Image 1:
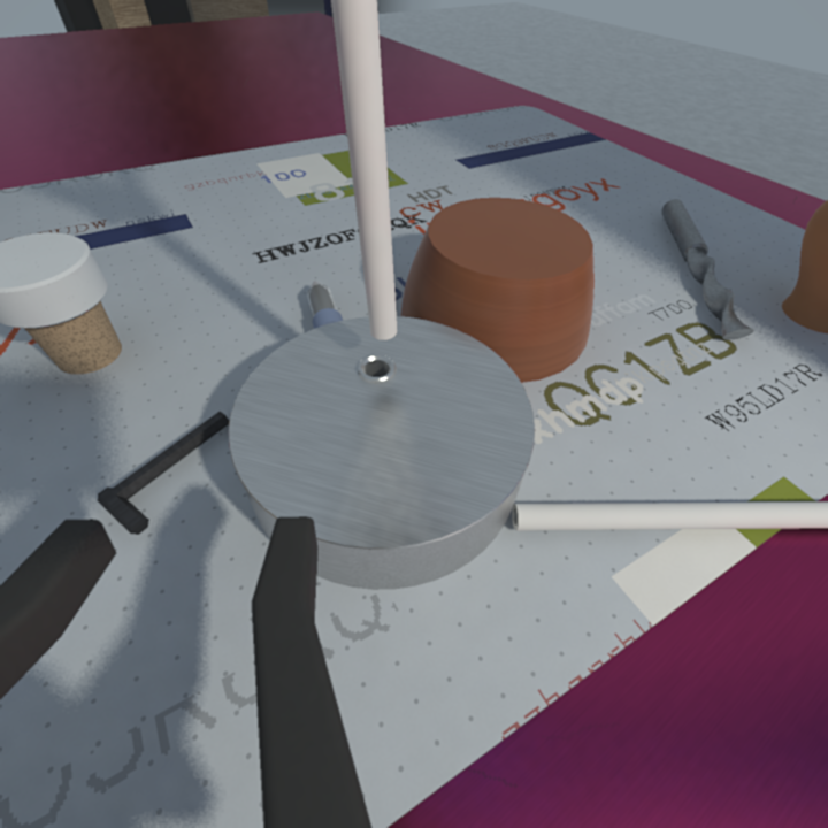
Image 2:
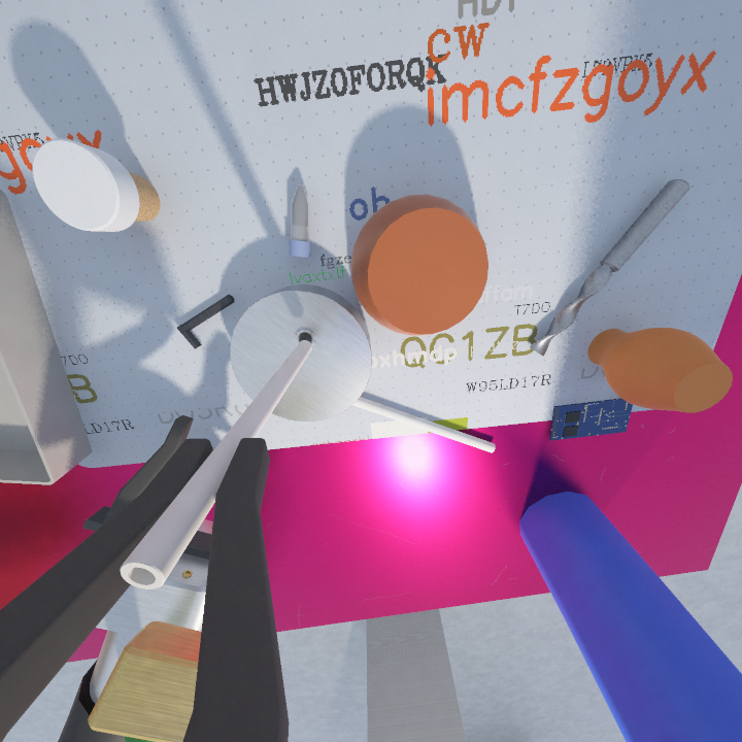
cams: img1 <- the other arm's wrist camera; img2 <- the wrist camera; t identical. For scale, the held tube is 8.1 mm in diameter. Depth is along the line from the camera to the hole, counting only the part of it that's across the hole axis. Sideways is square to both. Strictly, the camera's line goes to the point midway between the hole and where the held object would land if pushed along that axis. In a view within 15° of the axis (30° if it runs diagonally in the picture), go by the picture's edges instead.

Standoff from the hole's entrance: 14.0 mm
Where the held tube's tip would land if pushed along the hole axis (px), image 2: [309, 339]
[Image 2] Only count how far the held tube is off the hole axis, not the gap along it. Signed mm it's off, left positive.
-2.4 mm
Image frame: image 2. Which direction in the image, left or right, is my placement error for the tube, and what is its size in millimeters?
Right, 2.4 mm
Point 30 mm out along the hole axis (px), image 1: [373, 287]
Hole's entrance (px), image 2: [304, 339]
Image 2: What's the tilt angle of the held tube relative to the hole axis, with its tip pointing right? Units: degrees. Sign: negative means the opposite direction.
2.7
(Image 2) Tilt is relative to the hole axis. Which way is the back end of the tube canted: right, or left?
It's canted left.
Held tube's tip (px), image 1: [383, 331]
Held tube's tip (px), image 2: [305, 346]
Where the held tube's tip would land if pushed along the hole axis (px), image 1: [384, 365]
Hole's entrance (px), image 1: [376, 366]
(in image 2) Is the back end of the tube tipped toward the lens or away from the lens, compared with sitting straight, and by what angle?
Away from the lens, 1.7°
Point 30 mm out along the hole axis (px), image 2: [295, 356]
